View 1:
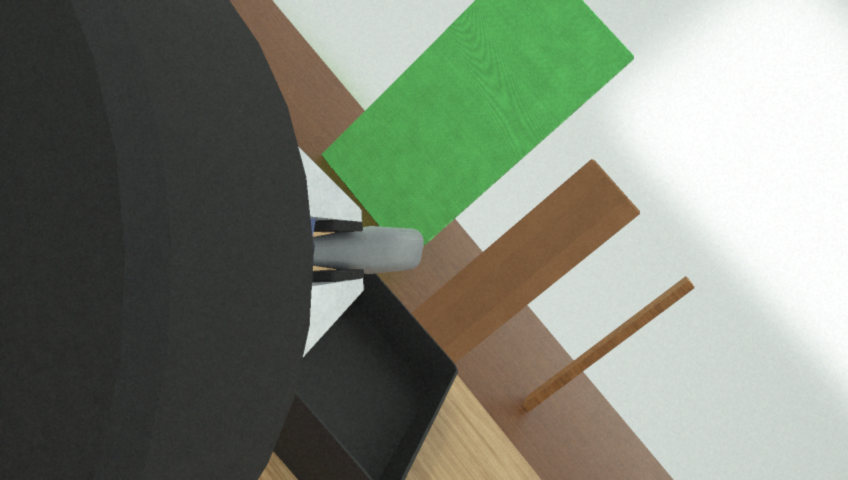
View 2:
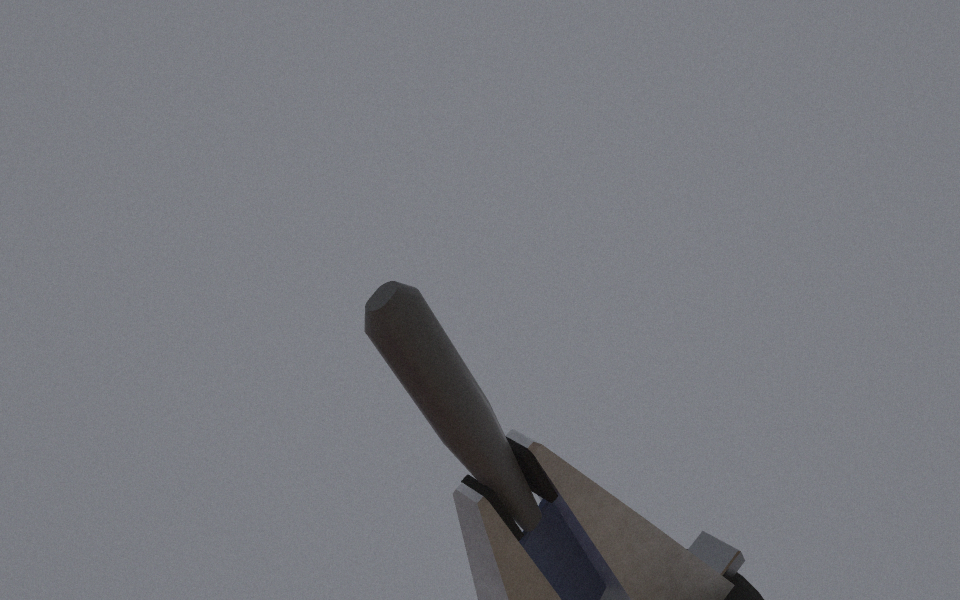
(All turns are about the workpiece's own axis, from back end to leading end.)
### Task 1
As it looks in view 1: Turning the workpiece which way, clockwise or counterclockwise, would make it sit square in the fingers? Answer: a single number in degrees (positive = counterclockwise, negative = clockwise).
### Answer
12

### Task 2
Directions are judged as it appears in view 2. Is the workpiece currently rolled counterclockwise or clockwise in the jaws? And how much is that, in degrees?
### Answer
12 degrees counterclockwise

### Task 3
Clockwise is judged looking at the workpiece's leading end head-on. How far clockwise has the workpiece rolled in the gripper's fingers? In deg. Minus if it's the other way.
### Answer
-12
